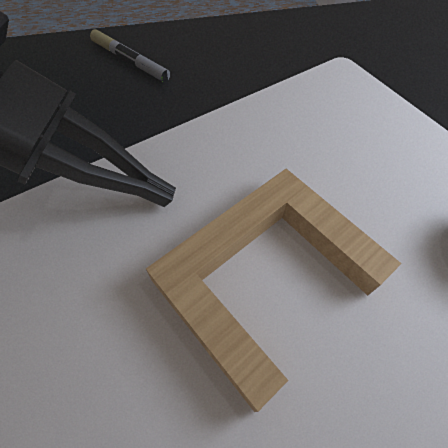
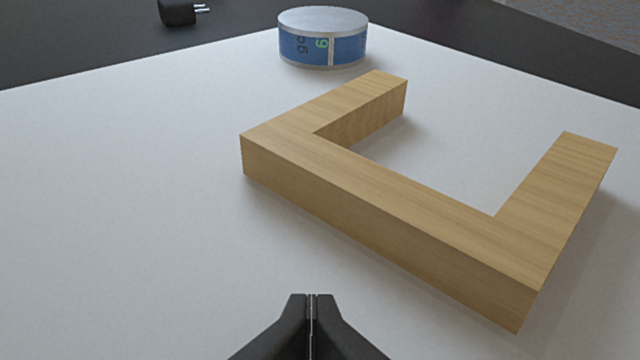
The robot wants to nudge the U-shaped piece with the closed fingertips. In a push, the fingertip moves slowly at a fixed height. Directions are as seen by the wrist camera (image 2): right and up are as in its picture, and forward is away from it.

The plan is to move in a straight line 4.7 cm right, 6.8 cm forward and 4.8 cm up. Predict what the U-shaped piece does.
It slides along with almost no turn.
